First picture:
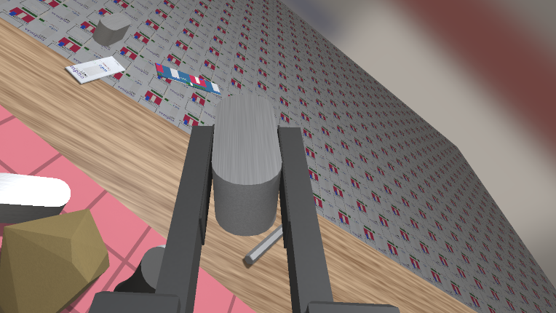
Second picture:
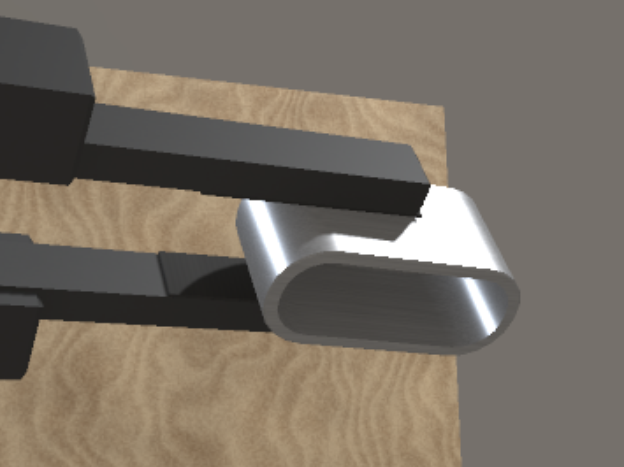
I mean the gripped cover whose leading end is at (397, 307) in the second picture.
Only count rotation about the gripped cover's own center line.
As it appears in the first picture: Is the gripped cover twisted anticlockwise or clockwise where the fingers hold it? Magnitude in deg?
2° anticlockwise
